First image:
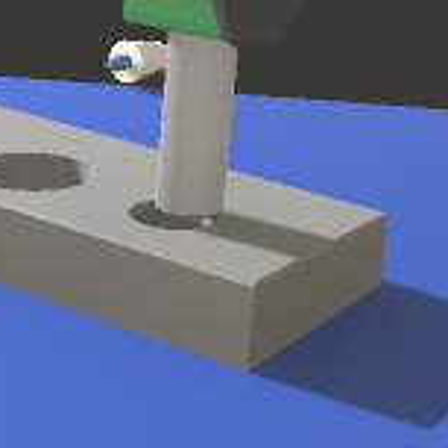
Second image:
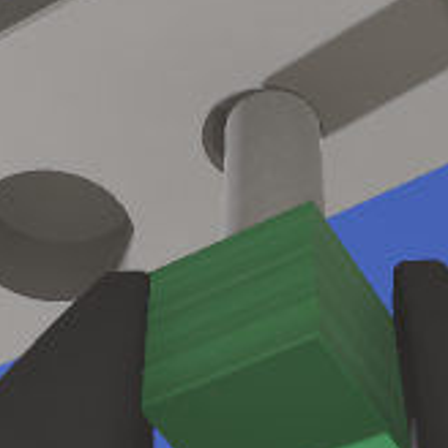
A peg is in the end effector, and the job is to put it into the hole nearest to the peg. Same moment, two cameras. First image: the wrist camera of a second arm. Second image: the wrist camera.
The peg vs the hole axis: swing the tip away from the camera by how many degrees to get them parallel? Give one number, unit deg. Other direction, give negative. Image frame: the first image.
1
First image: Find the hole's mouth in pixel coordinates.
[173, 214]
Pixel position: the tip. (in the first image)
[189, 209]
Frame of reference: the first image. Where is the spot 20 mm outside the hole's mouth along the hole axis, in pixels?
[182, 116]
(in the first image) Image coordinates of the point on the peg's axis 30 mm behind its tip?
[201, 61]
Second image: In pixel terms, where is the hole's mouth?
[262, 136]
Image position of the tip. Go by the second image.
[272, 126]
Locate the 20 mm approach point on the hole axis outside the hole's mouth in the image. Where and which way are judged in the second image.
[265, 221]
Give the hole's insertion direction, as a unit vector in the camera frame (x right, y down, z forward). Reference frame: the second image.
[-0.01, -0.61, 0.79]
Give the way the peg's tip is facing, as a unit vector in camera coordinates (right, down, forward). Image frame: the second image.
[0.01, -0.61, 0.79]
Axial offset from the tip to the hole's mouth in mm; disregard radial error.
1.1 mm
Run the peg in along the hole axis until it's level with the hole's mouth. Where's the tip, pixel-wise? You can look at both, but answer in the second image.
[272, 121]
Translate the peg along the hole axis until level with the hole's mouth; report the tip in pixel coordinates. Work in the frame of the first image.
[188, 215]
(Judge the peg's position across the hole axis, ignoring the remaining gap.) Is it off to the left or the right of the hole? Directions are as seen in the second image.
right
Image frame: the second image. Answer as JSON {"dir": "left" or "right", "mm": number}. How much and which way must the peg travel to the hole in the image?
{"dir": "left", "mm": 1.5}
